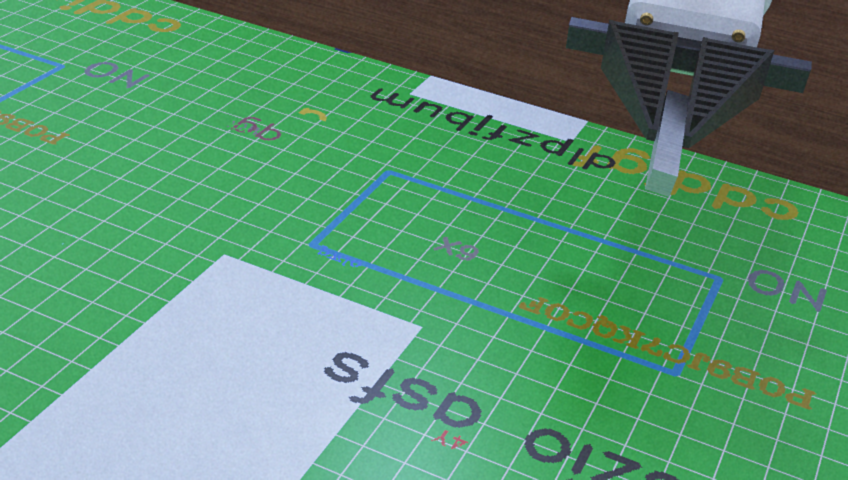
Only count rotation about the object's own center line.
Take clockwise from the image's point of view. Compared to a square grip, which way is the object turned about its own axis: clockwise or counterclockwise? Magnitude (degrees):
clockwise, 7 degrees
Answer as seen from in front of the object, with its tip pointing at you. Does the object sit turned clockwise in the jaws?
yes
